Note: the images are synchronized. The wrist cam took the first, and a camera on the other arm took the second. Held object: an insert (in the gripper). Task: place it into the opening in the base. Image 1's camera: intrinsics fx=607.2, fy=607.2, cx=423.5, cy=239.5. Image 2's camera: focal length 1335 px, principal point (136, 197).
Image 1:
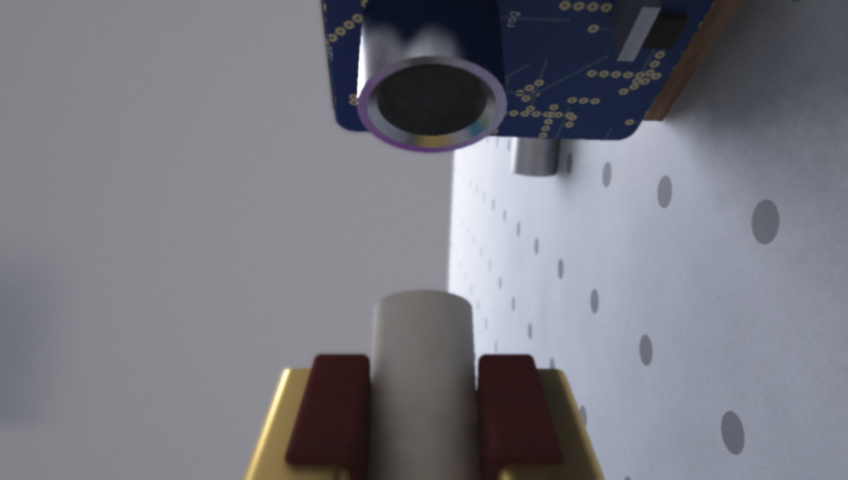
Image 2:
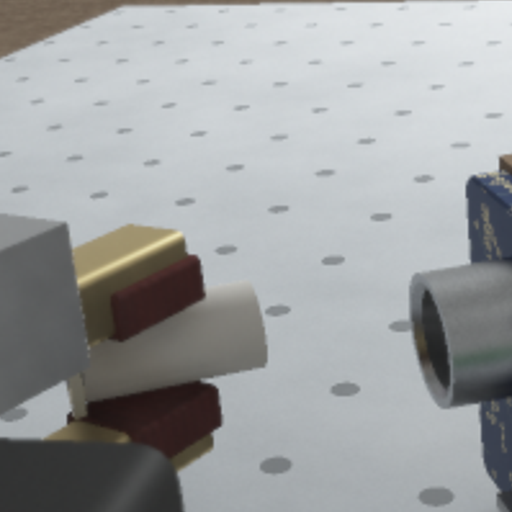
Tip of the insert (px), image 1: (423, 310)
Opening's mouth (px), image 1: (431, 109)
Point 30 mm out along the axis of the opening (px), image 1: (434, 311)
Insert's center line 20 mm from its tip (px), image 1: (424, 453)
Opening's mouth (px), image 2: (430, 340)
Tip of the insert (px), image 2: (255, 323)
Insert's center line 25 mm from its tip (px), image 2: (104, 352)
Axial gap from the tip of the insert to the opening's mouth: 23.8 mm
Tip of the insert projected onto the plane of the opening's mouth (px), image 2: (398, 298)
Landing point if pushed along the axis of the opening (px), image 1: (423, 173)
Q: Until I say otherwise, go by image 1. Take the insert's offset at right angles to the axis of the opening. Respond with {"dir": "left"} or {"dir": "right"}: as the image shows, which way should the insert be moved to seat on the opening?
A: {"dir": "right"}
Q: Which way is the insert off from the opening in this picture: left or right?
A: left
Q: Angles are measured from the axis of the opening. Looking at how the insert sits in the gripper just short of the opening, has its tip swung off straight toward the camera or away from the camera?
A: Its tip has swung 3° away from the camera.
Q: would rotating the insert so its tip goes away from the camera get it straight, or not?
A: no
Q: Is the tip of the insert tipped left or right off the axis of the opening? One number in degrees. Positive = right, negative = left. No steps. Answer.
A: 0
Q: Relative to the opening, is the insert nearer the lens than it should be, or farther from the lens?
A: Farther
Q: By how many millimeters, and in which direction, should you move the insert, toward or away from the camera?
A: 16.3 mm toward the camera
